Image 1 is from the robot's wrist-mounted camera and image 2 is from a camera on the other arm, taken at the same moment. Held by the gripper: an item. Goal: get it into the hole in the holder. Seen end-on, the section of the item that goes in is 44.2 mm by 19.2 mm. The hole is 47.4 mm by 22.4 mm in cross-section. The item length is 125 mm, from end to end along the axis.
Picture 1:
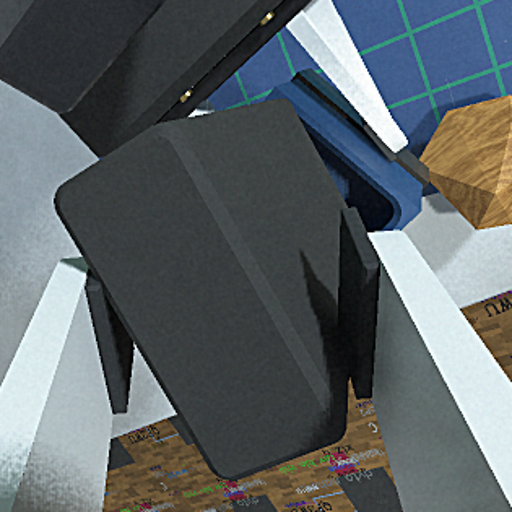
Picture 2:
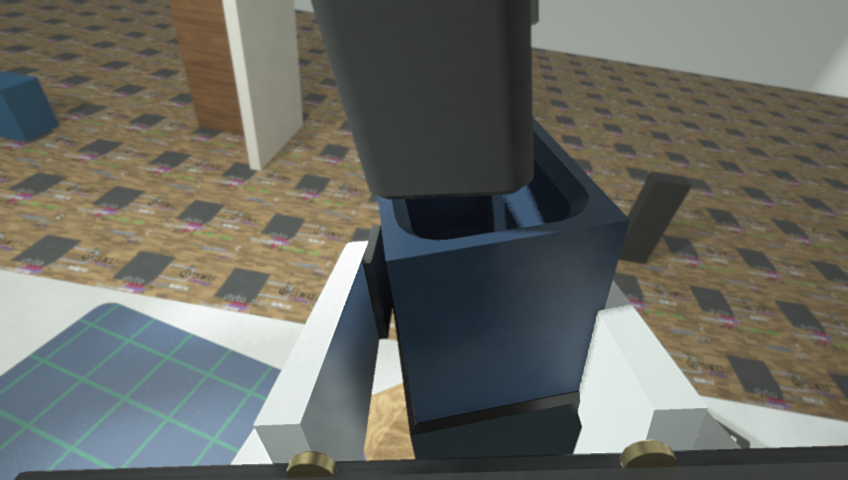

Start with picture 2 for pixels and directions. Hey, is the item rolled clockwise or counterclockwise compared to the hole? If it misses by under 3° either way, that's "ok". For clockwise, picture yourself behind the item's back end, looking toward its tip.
clockwise

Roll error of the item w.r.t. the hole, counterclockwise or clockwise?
clockwise

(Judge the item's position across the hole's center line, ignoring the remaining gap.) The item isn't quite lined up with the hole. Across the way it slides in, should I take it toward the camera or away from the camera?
away

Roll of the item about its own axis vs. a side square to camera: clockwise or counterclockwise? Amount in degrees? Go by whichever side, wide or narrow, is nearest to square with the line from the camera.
clockwise, 9°

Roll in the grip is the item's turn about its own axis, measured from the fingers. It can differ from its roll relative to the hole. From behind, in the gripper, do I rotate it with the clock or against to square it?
with

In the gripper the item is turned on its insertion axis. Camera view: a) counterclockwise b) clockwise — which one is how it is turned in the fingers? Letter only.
a

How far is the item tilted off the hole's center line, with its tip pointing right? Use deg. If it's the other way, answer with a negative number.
6

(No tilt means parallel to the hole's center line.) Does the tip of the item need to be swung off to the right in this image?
No.

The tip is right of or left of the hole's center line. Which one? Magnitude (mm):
right, 1.4 mm

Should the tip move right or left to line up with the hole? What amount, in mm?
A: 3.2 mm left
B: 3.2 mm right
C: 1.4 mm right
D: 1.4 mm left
D
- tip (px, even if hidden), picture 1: (293, 178)
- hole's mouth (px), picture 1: (312, 187)
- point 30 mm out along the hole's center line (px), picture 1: (295, 210)
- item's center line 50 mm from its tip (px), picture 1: (272, 208)
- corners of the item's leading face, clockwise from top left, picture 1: (234, 131), (284, 101), (353, 227), (302, 252)
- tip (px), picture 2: (467, 120)
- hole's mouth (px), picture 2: (459, 141)
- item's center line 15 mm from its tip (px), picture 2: (454, 10)
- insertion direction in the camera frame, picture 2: [0.08, 0.77, 0.63]
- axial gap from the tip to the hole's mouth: 6.1 mm
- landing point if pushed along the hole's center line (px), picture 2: (467, 156)
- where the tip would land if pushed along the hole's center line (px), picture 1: (297, 175)
